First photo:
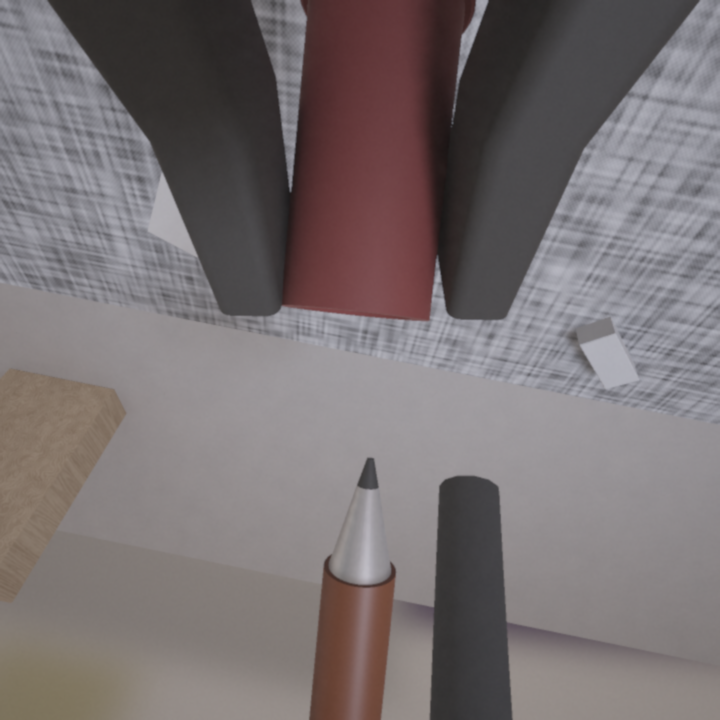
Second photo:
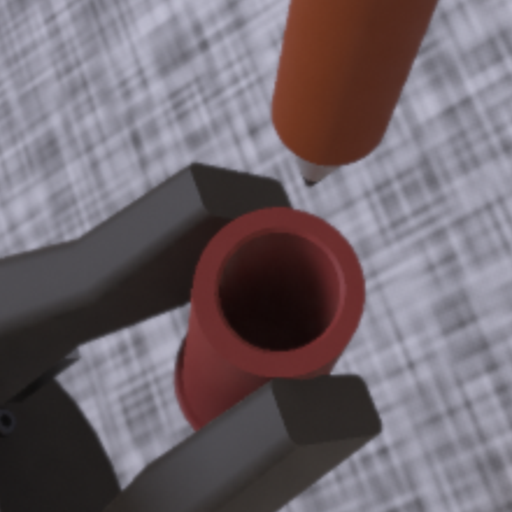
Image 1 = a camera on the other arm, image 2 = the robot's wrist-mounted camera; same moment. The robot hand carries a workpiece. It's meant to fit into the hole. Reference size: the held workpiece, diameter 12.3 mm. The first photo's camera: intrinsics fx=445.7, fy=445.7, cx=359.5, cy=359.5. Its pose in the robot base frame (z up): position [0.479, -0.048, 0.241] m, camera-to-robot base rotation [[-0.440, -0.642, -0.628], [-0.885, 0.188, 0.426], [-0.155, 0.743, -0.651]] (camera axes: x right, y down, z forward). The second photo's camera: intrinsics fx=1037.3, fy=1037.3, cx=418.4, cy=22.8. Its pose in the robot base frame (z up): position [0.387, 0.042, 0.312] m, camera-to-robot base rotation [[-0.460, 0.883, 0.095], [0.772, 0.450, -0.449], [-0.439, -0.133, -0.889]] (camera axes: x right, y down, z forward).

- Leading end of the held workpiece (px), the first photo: [370, 458]
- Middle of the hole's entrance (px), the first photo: [355, 313]
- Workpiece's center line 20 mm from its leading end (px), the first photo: [359, 574]
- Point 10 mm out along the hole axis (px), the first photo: [348, 376]
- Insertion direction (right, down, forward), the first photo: [0.10, -0.99, -0.07]
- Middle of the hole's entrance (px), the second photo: [280, 288]
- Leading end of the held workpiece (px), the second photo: [309, 182]
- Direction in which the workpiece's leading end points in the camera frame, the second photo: [-0.20, 0.52, 0.83]
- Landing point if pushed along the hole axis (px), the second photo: [287, 248]
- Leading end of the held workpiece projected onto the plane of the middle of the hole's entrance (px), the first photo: [385, 317]
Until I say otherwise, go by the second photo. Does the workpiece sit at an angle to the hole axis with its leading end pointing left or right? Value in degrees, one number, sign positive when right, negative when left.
1
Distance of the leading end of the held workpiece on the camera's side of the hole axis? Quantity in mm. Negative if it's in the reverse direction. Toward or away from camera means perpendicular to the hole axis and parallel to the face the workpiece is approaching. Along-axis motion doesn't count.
-5.6
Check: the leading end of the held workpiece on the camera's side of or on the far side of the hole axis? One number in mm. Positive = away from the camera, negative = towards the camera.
5.6
